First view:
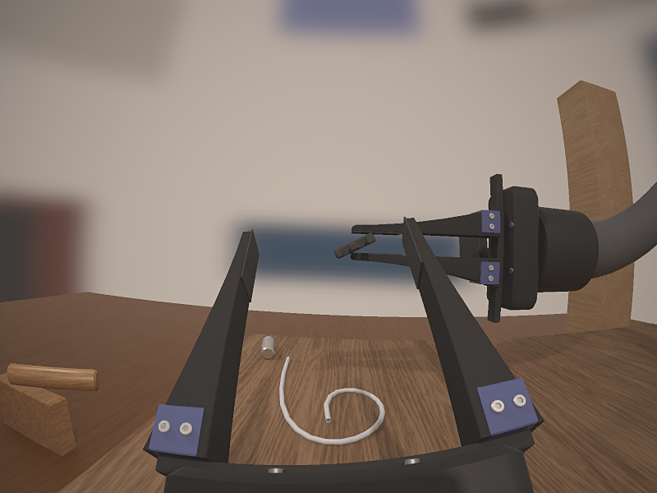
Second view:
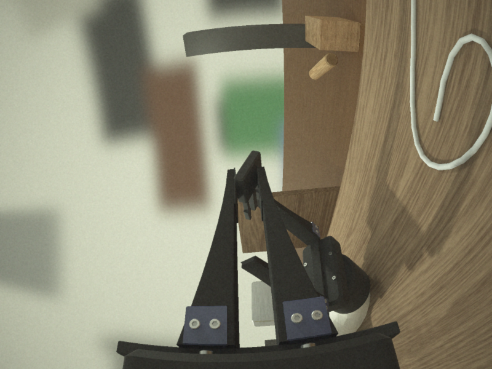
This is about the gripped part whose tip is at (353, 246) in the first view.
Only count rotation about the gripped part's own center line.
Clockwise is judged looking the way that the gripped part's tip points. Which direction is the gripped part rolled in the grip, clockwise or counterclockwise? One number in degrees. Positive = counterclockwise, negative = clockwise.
-27.1

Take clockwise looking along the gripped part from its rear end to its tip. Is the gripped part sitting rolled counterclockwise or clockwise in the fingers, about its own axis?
clockwise
